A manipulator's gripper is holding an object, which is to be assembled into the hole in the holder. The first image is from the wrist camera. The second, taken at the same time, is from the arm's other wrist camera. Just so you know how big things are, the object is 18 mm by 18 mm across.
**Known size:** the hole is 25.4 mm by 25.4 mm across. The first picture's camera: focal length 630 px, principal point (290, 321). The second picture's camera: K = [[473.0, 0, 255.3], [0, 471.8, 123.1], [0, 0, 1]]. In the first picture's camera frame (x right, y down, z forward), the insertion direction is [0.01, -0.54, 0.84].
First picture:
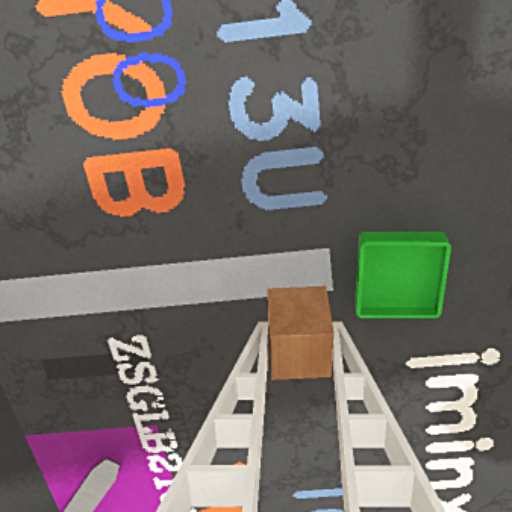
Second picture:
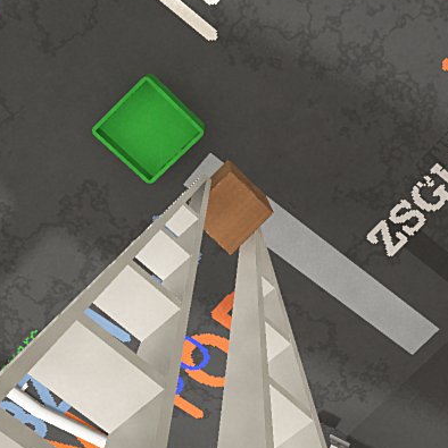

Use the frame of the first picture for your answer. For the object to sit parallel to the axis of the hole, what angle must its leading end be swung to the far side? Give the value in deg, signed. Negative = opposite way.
9.8
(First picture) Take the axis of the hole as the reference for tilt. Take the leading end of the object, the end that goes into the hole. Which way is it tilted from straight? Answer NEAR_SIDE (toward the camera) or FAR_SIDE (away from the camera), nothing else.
NEAR_SIDE
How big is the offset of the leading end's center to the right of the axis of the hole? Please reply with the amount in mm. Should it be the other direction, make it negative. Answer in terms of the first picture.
-34
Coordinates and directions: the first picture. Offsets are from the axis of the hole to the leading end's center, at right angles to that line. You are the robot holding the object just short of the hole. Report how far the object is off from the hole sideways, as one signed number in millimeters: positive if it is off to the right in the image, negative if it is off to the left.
-34 mm
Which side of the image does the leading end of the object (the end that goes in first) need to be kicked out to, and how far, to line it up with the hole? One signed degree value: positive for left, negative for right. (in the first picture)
-2.8°
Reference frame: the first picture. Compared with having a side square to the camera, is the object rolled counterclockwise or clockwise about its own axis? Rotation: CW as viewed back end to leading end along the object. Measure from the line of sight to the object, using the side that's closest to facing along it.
clockwise
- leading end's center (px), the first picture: (296, 308)
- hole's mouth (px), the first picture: (402, 281)
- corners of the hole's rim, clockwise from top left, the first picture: (365, 245), (447, 245), (437, 315), (360, 314)
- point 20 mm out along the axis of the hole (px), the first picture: (411, 314)
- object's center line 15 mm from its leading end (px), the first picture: (300, 341)
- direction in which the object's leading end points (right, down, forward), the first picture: [-0.07, -0.67, 0.74]
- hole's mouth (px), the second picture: (147, 131)
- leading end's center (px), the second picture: (228, 196)
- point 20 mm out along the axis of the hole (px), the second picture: (135, 149)
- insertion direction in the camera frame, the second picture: [-0.03, -0.25, 0.97]
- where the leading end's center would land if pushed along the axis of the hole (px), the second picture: (228, 187)
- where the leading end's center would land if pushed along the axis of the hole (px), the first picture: (296, 295)
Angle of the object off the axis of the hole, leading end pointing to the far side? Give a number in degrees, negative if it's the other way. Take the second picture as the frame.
10.2
